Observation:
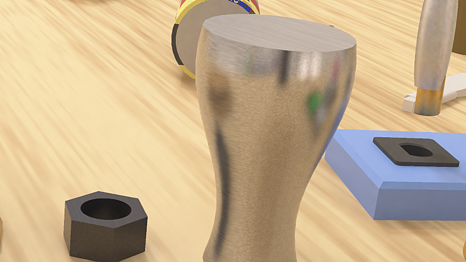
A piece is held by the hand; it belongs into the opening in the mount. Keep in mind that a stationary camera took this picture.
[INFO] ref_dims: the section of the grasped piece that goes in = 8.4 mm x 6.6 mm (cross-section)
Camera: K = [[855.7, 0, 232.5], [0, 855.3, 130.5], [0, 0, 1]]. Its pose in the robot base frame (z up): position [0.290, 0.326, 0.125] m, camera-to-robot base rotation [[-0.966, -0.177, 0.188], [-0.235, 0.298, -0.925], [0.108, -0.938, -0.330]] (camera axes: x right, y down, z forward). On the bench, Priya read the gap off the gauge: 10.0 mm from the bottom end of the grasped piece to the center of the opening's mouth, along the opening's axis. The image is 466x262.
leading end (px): (424, 111)
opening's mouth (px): (415, 149)
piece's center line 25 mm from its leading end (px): (438, 20)
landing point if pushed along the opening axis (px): (417, 145)

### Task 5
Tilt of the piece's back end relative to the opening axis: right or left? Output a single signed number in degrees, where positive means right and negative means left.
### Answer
-2

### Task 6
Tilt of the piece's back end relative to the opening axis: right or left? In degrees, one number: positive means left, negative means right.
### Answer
2

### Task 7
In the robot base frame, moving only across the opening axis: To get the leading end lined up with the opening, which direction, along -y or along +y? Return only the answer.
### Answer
+y

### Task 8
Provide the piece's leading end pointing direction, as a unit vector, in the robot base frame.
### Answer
[-0.04, -0.02, -1.00]

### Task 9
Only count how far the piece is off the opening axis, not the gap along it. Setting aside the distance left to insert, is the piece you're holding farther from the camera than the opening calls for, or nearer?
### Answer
Farther

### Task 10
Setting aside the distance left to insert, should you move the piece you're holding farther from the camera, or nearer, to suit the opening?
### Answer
Nearer

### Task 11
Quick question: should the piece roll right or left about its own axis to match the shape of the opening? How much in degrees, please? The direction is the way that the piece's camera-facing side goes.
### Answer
right, 32°

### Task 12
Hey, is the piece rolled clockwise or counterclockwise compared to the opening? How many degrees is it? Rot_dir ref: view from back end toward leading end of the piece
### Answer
clockwise, 32°

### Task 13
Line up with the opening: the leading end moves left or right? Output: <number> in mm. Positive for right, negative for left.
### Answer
-0.4

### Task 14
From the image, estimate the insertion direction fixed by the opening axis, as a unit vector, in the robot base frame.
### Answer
[0.00, 0.00, -1.00]

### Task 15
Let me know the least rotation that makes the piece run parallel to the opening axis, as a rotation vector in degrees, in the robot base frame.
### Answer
[1, -2, 0]
